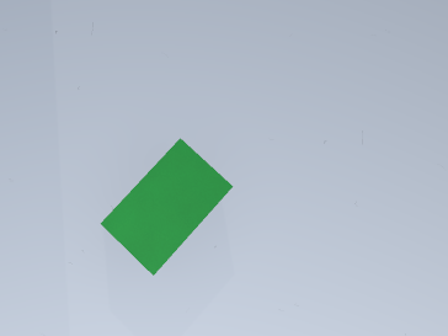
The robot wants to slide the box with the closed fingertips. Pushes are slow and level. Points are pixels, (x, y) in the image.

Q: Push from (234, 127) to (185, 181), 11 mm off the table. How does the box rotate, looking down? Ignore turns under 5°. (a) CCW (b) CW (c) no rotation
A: c
